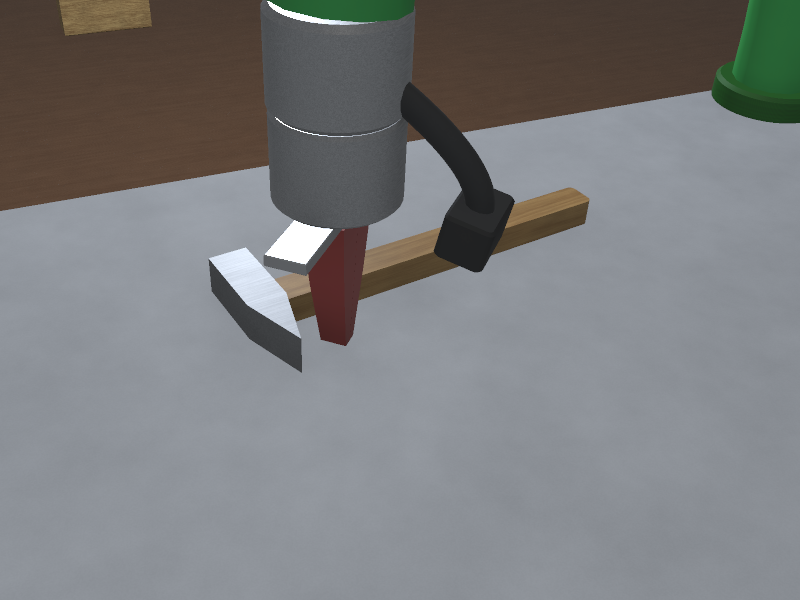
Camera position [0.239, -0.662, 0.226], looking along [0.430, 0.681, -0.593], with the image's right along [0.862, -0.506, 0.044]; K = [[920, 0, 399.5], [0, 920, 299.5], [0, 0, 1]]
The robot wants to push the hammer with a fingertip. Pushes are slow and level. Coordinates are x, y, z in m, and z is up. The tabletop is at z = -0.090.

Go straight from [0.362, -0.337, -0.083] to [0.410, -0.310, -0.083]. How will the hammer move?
It slides, and turns counterclockwise by about 30° (seen from above).
